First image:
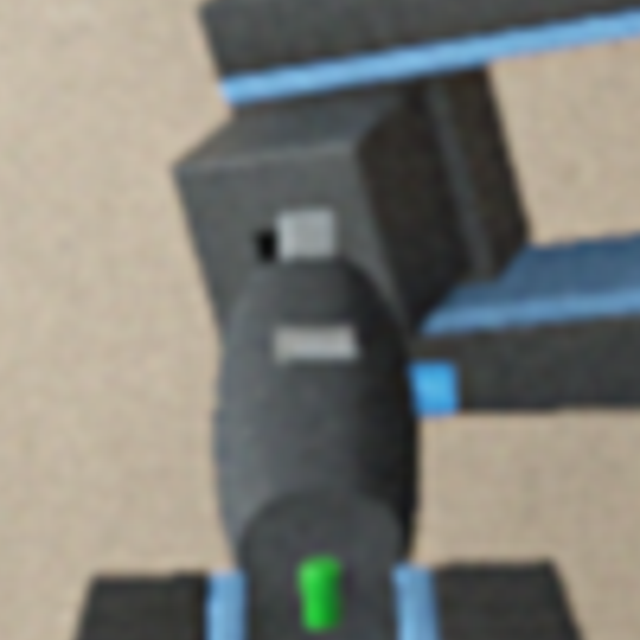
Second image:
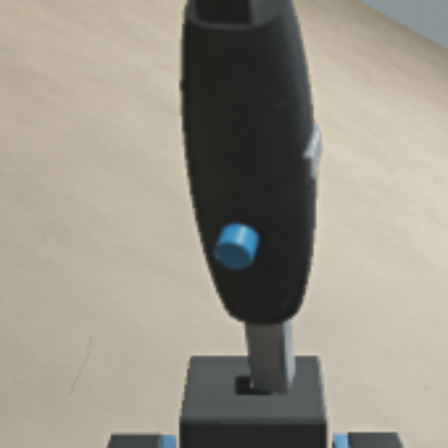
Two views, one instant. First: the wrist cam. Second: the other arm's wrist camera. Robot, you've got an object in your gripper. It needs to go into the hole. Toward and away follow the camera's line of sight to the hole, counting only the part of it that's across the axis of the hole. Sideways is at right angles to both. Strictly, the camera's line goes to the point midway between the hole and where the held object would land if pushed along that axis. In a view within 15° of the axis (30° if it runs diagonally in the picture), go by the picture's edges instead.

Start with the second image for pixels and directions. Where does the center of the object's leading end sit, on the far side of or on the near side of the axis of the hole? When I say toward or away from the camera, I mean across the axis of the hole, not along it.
Near side
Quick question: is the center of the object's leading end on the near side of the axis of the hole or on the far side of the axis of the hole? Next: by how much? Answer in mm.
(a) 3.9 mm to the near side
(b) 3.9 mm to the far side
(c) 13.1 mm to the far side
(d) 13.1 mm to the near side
a
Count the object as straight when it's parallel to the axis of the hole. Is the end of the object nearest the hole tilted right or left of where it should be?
right
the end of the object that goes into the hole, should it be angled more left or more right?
left
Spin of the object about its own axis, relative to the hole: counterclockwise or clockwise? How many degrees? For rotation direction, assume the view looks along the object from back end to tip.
Hard to tell from this view: somewhere between 21° clockwise and 10° counterclockwise. I'd look again from closer, or from another side.
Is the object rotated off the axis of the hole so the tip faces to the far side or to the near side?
Far side
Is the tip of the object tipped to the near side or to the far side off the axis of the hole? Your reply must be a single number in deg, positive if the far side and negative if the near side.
+24
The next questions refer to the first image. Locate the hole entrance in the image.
(286, 256)
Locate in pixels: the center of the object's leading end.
(309, 238)
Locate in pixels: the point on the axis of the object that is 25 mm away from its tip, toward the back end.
(315, 387)
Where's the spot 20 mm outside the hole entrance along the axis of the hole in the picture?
(166, 373)
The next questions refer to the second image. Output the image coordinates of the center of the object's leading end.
(273, 377)
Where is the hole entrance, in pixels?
(254, 385)
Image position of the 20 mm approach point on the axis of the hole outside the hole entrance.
(252, 216)
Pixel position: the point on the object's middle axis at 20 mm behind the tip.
(260, 242)
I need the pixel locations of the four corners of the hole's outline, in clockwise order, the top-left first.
(234, 375), (274, 375), (274, 394), (233, 394)
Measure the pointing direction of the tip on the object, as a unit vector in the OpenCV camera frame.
[0.08, 0.79, 0.61]
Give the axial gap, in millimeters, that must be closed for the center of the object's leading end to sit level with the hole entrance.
2.9 mm
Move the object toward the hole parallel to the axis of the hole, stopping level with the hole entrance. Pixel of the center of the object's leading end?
(273, 401)
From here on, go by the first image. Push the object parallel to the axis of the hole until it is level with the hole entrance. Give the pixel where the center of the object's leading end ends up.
(325, 223)
